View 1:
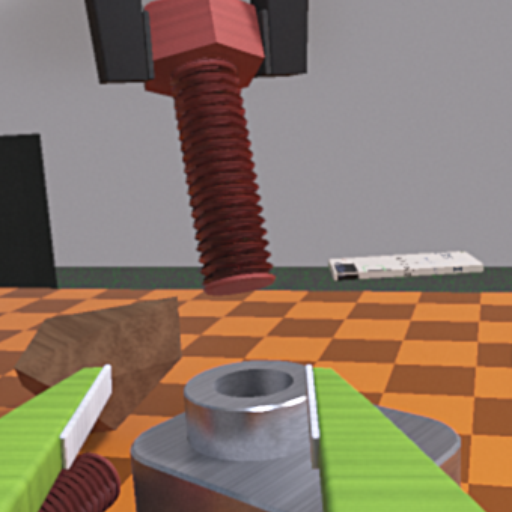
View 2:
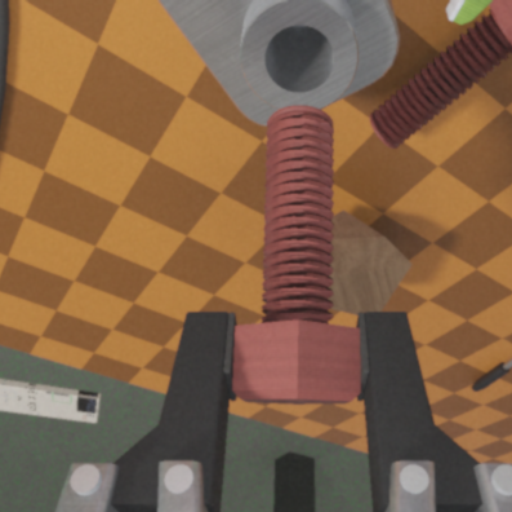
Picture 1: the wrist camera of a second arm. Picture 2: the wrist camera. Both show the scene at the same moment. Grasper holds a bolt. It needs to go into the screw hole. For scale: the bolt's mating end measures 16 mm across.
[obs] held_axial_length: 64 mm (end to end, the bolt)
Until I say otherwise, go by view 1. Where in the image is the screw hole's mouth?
[253, 382]
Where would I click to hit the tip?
[239, 287]
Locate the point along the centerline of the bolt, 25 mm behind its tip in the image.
[221, 177]
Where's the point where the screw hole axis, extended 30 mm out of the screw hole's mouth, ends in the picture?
[244, 243]
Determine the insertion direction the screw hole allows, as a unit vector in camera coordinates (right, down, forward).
[0.06, 0.98, 0.19]
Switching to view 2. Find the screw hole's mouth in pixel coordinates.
[299, 60]
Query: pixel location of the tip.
[300, 123]
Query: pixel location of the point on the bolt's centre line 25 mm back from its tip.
[298, 224]
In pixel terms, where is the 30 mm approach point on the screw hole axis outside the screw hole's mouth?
[299, 134]
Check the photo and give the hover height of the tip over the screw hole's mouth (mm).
20
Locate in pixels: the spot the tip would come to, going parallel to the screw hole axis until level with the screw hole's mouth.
[300, 76]
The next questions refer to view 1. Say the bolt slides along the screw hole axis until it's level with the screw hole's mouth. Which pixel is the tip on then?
[245, 376]
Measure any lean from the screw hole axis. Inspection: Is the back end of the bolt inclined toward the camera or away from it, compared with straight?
The back end is inclined 23° away from the camera.
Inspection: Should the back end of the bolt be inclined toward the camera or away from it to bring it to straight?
The back end should be inclined 23° toward the camera.
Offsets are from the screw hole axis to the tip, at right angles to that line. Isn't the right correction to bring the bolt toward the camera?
Yes
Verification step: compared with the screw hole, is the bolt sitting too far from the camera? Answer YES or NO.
YES
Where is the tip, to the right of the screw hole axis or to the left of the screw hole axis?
left
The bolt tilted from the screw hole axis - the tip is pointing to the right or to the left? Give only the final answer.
right
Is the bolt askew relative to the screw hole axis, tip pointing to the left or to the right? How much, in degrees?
6° right
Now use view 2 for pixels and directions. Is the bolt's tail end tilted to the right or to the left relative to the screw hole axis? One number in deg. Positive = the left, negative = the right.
1
